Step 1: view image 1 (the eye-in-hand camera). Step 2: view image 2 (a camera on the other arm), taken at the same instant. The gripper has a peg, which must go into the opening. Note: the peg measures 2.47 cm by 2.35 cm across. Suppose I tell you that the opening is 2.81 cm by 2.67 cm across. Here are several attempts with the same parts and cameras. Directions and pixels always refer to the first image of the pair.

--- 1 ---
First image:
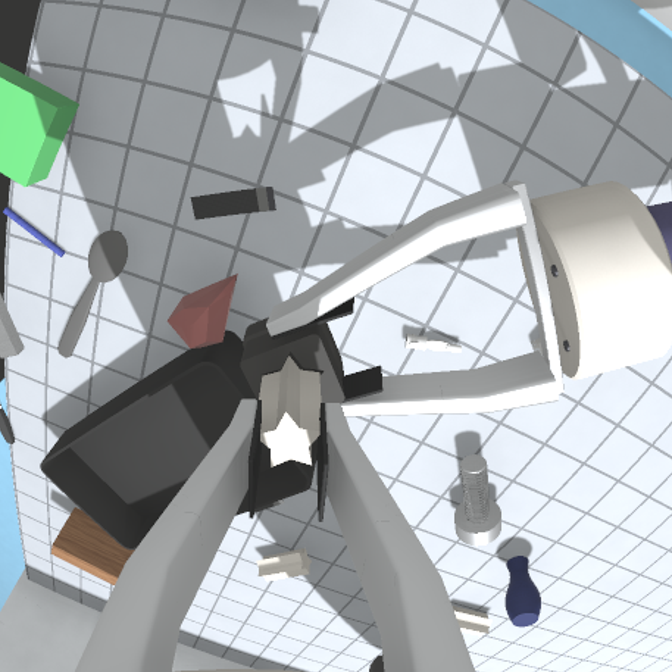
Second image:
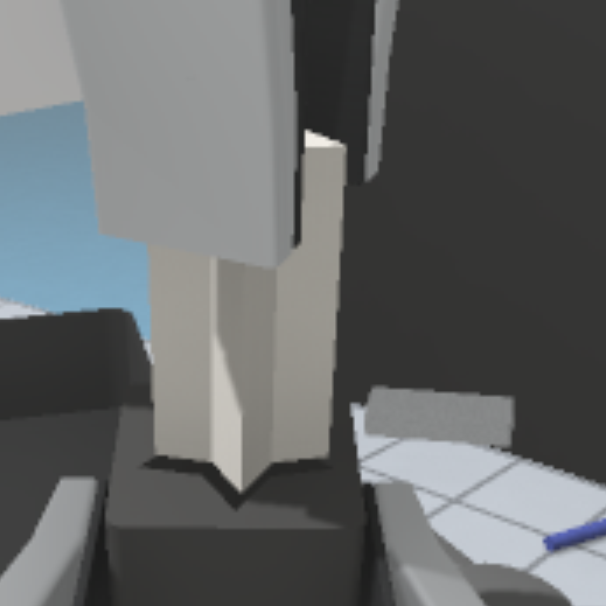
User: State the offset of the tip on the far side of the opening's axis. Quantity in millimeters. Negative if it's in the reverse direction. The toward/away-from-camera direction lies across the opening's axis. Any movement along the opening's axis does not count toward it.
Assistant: -0.5

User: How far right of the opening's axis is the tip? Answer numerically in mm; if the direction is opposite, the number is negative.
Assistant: -0.7

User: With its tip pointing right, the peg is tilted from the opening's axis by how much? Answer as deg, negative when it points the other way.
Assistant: 0
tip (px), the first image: x=291, y=382

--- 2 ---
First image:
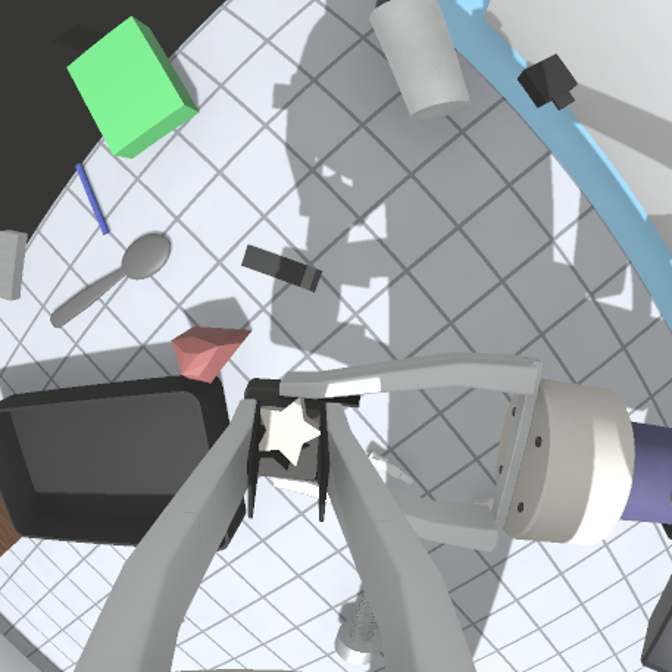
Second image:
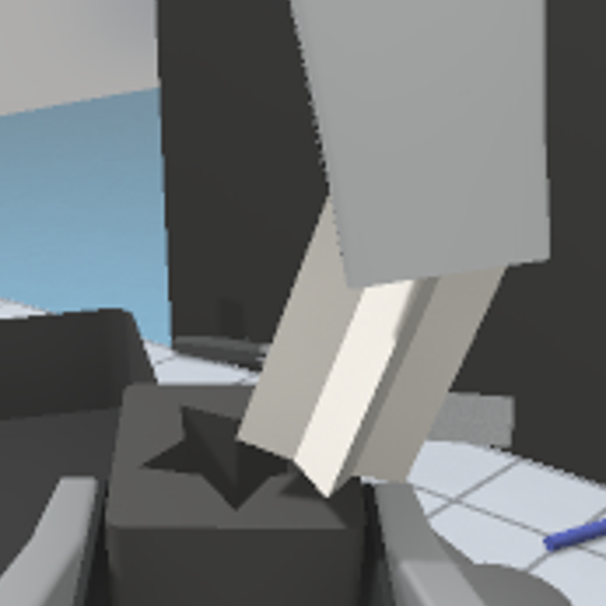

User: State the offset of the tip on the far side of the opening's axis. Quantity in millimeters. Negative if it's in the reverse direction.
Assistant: -11.9

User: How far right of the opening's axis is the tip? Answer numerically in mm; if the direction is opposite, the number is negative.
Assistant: 5.2

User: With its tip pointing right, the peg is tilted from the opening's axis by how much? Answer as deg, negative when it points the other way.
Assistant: 3
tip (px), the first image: x=293, y=424

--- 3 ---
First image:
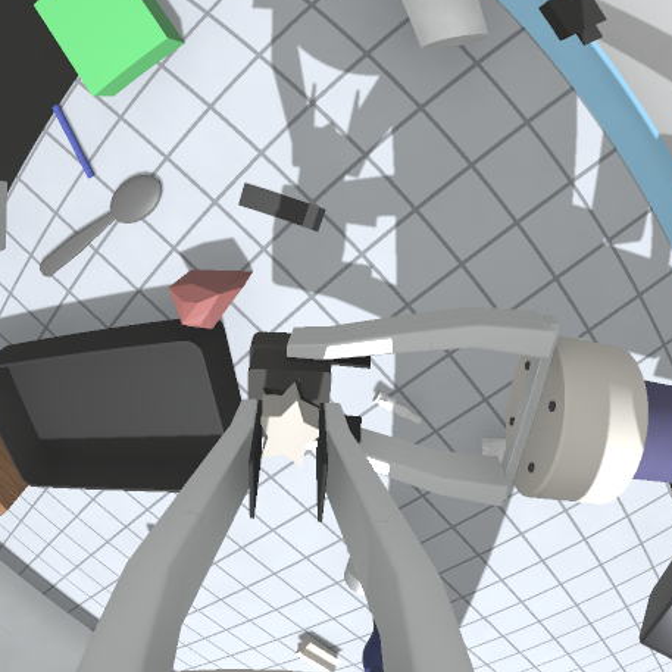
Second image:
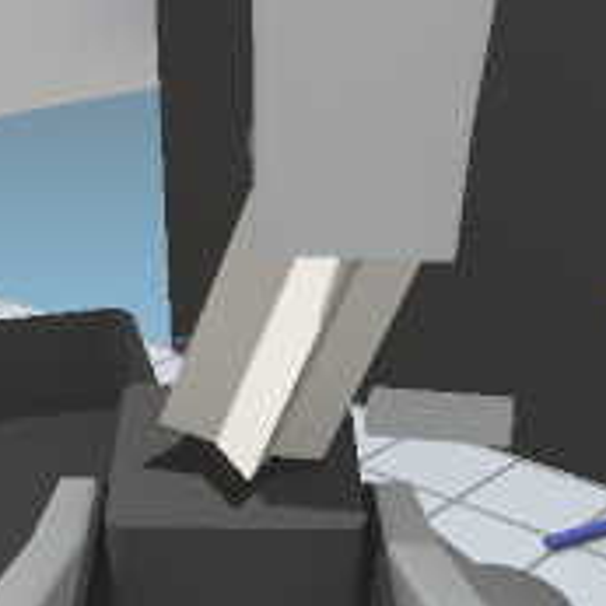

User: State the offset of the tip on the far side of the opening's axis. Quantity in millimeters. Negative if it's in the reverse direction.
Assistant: -0.4

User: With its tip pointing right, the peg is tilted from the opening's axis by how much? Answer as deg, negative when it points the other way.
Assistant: -1
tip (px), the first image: x=288, y=409
